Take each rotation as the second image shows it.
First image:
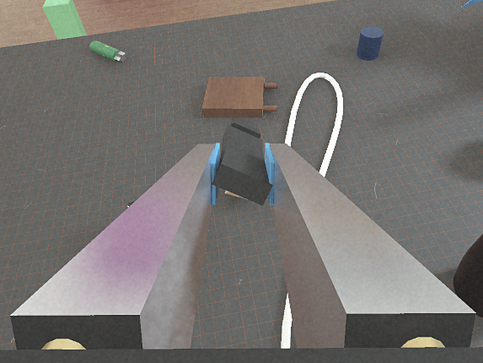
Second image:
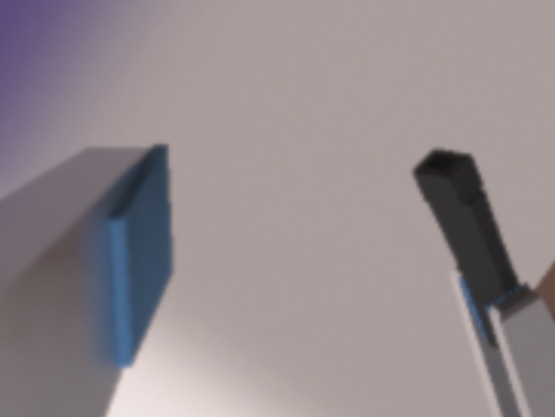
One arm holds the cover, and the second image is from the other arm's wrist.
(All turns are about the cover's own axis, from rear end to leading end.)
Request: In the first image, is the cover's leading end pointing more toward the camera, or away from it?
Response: Away

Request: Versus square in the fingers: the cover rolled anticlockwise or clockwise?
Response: Anticlockwise
